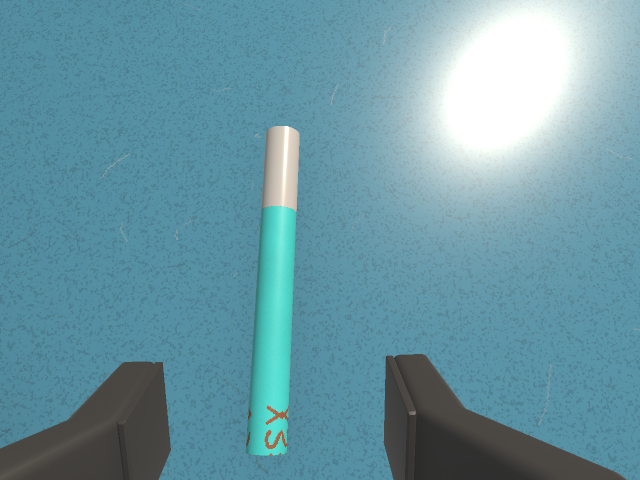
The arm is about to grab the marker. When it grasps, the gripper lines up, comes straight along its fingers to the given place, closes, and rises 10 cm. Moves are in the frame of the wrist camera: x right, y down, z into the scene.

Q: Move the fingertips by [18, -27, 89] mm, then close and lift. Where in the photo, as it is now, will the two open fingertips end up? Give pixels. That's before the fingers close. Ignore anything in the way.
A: [276, 269] and [395, 267]

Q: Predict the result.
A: A finger hits the marker on the way in.

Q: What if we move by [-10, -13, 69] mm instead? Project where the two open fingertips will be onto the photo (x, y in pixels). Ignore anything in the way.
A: [201, 309] and [334, 306]

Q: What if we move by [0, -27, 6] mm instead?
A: [175, 291] and [381, 286]

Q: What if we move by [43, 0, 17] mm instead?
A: [343, 383] and [528, 378]

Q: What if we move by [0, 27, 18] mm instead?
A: [189, 479] and [375, 473]

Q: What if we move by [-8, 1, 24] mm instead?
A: [168, 378] and [347, 373]

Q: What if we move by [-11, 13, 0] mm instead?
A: [122, 460] and [340, 453]

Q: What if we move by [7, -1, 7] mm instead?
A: [204, 393] and [408, 387]

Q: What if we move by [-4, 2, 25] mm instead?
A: [181, 383] and [358, 378]
